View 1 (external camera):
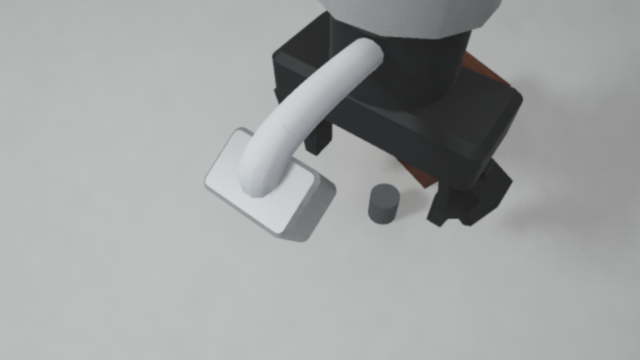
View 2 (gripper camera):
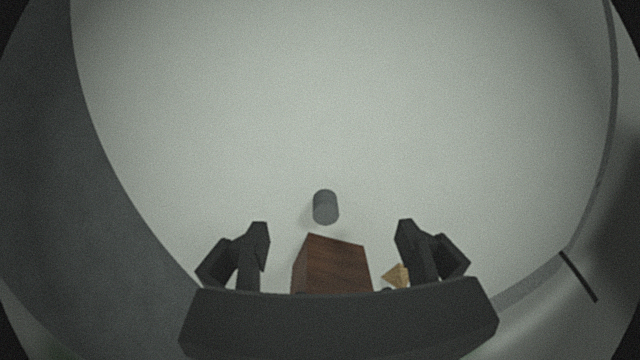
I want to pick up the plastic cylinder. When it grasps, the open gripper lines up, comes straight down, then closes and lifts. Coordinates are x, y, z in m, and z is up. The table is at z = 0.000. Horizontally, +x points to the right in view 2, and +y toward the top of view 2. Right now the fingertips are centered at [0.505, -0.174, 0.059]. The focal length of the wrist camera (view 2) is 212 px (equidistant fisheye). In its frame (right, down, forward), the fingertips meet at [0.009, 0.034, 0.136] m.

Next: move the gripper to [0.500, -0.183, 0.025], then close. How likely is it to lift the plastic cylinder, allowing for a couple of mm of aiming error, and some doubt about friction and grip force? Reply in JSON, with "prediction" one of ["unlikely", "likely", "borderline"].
{"prediction": "borderline"}
